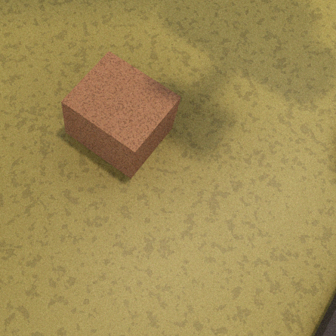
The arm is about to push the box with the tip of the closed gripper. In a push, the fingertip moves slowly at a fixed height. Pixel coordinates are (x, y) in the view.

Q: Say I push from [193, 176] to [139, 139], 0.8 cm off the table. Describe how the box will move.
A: It slides along with almost no turn.
